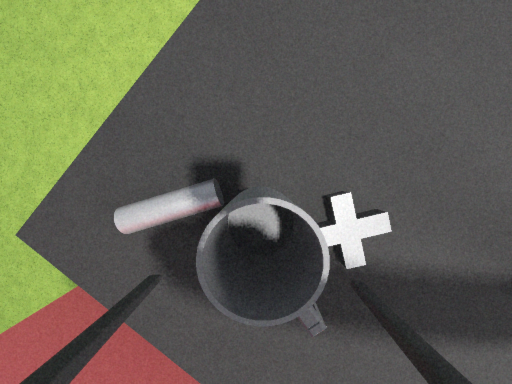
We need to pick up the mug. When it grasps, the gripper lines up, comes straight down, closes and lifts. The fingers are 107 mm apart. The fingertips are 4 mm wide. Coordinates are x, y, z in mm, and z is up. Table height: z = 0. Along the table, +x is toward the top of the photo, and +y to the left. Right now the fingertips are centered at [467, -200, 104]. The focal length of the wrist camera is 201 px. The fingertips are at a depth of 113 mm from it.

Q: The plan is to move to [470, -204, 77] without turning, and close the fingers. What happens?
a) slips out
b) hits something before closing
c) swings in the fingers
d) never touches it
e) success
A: e

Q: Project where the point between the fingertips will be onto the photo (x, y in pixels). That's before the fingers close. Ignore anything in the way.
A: [261, 255]

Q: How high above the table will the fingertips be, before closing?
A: 77 mm
